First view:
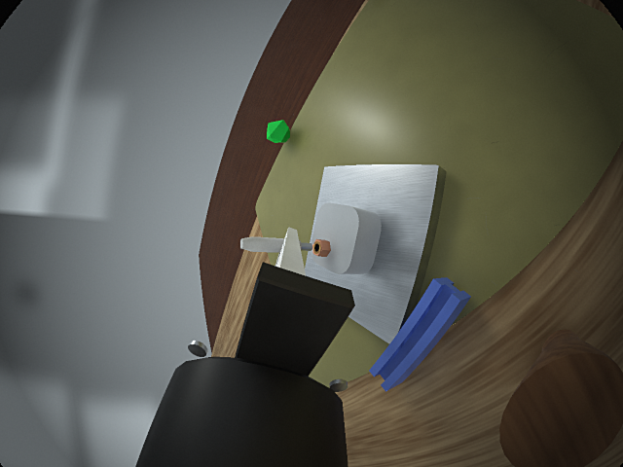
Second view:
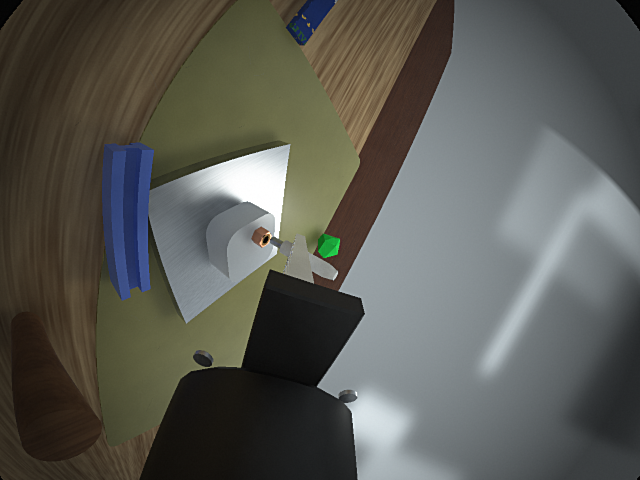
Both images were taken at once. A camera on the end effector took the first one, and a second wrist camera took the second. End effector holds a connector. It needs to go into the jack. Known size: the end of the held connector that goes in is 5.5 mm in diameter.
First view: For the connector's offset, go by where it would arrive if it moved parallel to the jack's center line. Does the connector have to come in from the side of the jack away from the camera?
Yes
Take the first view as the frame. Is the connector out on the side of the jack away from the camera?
Yes
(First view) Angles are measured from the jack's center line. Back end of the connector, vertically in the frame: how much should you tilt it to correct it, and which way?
2°, up
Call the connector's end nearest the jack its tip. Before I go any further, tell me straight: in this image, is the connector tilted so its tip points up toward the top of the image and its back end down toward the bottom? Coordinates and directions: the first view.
Yes
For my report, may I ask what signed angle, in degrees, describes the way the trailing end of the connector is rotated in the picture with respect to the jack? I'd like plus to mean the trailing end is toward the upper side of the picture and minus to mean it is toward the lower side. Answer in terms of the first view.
-2°
